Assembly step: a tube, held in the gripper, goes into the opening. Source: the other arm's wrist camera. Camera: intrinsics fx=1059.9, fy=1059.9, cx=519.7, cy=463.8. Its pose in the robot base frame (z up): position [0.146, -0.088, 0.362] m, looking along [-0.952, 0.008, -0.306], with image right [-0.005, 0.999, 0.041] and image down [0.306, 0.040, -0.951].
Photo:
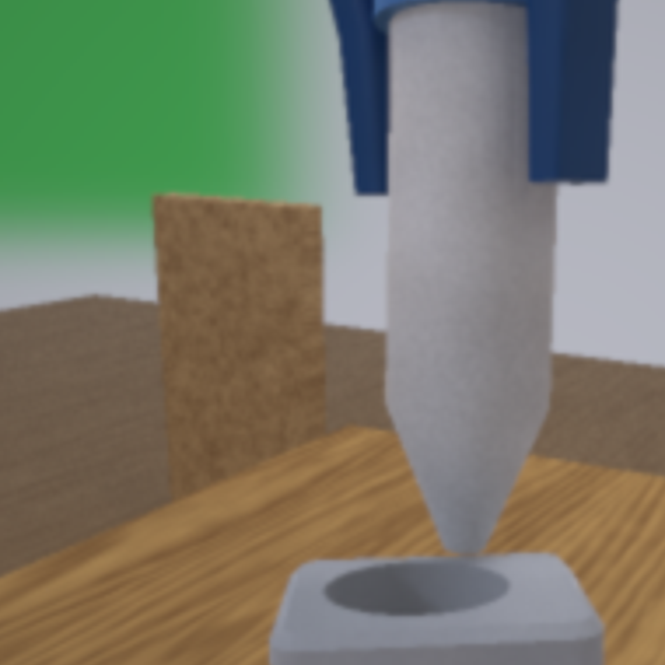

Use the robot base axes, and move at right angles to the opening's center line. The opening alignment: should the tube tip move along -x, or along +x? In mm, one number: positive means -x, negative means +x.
-13.4

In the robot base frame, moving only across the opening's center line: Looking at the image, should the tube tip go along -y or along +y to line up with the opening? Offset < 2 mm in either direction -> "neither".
-y

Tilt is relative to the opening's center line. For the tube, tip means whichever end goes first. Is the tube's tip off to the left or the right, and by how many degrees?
The left, 2.2°

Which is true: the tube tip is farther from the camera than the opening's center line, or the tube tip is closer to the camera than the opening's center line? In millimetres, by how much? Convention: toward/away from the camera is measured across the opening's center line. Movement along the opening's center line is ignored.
Farther, 13.1 mm

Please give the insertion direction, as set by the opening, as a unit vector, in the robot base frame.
[0.13, 0.04, -0.99]

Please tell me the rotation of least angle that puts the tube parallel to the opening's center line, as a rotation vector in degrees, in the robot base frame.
[2, 3, 0]

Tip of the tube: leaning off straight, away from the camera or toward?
Toward

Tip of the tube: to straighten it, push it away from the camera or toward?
Away

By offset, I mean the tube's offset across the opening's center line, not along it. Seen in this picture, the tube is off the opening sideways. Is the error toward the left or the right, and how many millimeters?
Toward the right, 6.3 mm

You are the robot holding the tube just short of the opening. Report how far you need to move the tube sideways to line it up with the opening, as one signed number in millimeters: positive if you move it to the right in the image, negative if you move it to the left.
-6.3 mm

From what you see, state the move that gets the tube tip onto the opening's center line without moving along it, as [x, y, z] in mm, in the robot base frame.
[13.4, -5.3, 1.5]

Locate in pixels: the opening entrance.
[417, 586]

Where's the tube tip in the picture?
[464, 548]

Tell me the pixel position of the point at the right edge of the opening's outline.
[509, 583]

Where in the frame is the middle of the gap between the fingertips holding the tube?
[474, 189]

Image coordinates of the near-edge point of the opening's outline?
[415, 615]

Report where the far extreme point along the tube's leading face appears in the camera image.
[463, 544]

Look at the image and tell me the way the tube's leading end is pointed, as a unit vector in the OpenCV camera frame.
[-0.03, 0.99, 0.13]

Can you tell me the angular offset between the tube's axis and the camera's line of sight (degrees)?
77.6°

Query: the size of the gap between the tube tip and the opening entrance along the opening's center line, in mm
1.3 mm

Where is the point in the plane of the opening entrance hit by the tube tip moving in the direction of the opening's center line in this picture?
[464, 558]

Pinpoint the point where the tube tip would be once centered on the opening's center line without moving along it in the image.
[417, 576]
